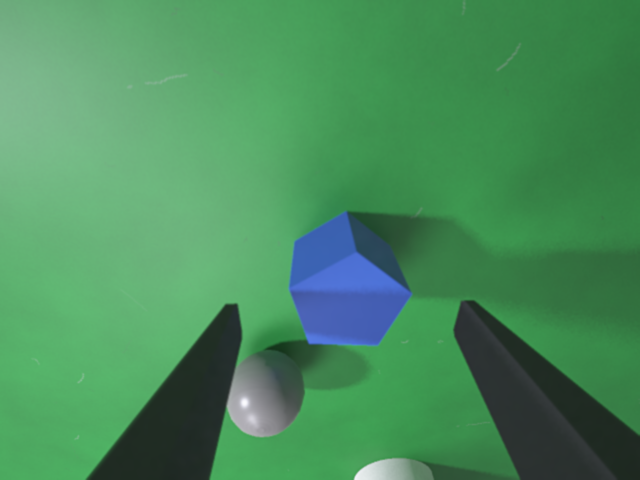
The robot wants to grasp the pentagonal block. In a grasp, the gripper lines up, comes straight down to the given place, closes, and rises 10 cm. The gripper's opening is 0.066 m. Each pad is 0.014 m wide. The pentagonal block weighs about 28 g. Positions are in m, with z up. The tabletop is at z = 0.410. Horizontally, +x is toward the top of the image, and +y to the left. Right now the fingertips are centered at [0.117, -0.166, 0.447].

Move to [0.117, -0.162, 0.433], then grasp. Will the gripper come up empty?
No

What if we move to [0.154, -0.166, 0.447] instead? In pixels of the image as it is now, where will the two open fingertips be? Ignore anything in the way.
[222, 203] and [487, 201]

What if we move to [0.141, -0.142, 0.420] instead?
[179, 210] and [371, 209]

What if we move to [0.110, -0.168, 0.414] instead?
[264, 274] and [425, 272]

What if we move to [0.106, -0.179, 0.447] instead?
[285, 344] and [489, 341]
